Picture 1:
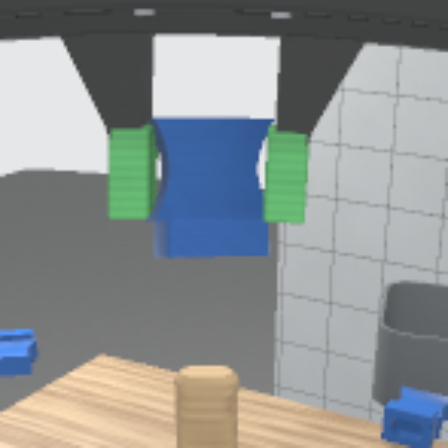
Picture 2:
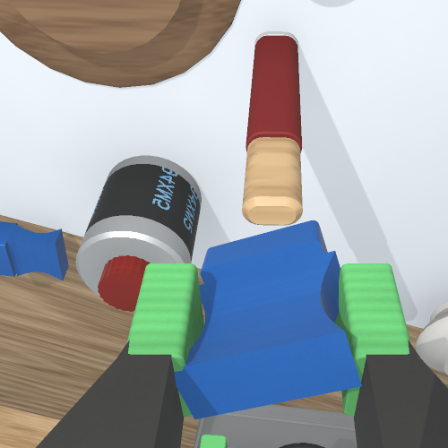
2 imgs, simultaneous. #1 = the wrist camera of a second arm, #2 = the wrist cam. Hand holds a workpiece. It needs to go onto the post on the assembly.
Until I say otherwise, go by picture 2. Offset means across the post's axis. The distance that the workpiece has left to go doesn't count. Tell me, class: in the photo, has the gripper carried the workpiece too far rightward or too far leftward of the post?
It has carried it too far rightward.
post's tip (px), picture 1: [206, 371]
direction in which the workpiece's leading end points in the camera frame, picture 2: [0.05, -0.52, 0.85]
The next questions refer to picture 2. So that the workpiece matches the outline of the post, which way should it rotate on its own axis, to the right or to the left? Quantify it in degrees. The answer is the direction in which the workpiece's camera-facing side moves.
19 deg right
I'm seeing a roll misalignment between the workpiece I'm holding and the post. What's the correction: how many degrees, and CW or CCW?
19° CW
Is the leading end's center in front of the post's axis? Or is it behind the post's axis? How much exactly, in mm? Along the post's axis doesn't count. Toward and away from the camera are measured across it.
9 mm in front
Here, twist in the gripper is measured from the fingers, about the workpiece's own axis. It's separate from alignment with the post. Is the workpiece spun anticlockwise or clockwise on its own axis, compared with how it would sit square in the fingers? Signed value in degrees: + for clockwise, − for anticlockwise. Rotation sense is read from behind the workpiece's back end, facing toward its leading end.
-18
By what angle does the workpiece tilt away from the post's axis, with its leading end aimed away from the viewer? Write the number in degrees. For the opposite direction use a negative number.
14
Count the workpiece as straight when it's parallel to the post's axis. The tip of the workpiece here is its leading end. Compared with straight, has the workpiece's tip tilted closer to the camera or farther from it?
Farther from the camera.
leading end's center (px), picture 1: [210, 255]
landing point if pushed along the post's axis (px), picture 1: [210, 358]
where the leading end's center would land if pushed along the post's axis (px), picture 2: [275, 191]
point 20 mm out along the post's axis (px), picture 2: [271, 262]
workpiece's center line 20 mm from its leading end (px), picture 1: [209, 185]
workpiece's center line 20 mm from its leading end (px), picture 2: [269, 318]
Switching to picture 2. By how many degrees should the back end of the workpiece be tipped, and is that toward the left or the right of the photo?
2°, toward the right.
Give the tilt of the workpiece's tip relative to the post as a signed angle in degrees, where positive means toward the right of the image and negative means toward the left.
+2°
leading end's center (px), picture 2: [273, 269]
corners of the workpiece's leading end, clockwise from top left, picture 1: [153, 256], [247, 253], [270, 255], [168, 258]
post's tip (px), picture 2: [272, 215]
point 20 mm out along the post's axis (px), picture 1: [205, 305]
